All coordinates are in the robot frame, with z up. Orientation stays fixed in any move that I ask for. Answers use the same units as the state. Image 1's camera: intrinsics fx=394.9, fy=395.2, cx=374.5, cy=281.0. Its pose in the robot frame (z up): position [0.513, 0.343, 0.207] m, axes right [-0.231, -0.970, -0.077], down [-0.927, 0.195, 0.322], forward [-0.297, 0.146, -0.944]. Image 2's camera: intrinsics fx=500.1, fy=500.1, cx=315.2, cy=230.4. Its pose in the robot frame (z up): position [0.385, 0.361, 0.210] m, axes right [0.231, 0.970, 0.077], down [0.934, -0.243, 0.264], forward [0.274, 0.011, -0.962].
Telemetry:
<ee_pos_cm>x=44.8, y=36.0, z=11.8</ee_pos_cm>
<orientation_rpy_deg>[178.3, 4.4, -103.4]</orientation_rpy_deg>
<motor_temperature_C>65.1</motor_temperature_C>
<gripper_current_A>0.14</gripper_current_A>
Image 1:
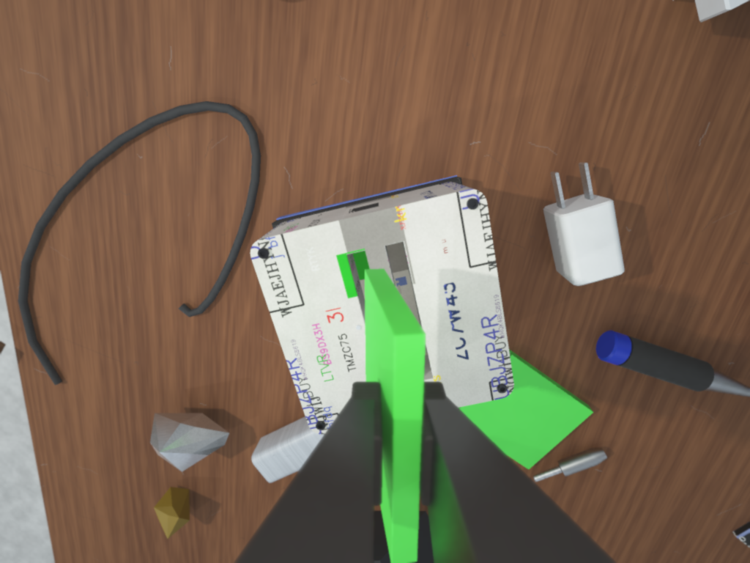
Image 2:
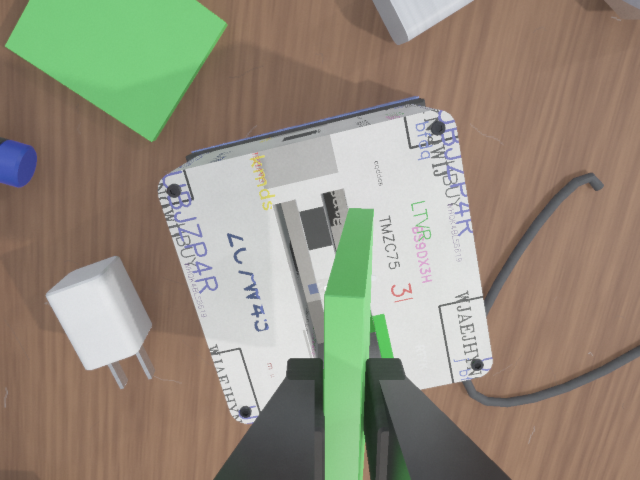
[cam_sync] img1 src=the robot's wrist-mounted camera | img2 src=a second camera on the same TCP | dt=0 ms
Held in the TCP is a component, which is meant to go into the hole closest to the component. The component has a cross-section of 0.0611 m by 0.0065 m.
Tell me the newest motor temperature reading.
65.1 C
